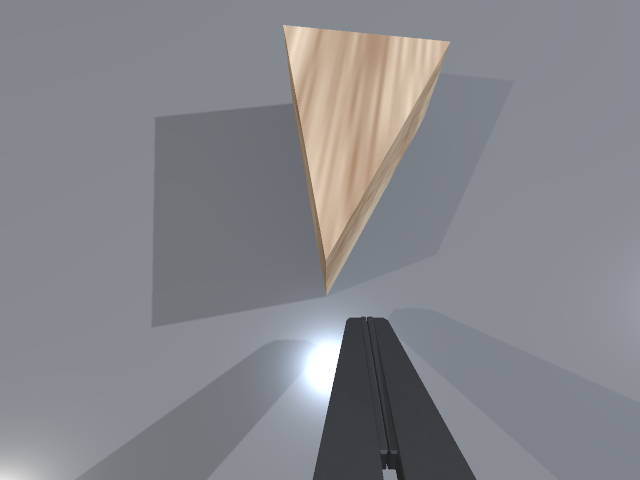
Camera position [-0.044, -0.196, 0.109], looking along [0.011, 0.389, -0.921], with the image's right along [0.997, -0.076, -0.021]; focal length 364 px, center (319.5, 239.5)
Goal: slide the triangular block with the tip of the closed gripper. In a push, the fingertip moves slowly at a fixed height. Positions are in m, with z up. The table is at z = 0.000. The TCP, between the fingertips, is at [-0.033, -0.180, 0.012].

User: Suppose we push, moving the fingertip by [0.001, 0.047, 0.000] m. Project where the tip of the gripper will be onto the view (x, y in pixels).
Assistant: [350, 172]

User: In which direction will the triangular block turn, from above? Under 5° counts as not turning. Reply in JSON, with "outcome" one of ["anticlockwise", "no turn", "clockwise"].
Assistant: {"outcome": "clockwise"}
